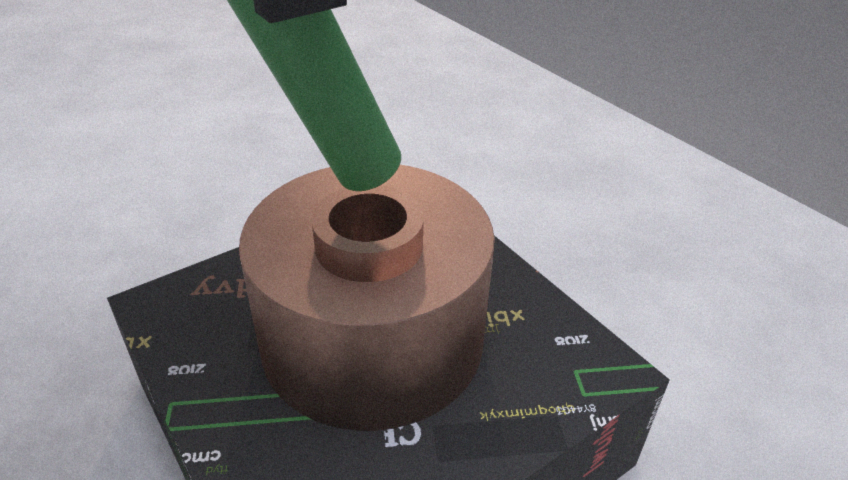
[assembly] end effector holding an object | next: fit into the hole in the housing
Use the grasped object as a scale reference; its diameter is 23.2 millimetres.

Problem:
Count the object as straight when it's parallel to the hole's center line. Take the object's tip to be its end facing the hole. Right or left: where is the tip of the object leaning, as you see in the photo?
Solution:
right
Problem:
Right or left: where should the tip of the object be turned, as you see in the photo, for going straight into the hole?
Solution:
left
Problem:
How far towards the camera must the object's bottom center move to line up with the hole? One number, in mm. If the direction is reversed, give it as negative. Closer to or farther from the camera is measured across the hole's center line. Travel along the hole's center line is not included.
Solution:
8.0
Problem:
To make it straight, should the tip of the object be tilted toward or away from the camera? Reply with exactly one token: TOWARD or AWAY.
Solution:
TOWARD
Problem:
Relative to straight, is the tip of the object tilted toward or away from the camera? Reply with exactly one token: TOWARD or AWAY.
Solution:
AWAY
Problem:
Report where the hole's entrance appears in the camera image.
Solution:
(367, 216)
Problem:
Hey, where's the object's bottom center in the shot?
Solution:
(369, 164)
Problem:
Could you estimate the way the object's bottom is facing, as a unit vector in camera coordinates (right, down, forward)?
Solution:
[0.32, 0.59, 0.75]
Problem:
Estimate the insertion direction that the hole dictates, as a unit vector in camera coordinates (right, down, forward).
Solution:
[-0.01, 0.77, 0.64]
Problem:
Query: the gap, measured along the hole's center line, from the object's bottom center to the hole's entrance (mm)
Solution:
15.8 mm
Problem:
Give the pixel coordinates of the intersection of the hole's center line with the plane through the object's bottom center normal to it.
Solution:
(366, 178)
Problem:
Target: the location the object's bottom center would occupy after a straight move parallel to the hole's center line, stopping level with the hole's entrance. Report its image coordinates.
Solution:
(370, 202)
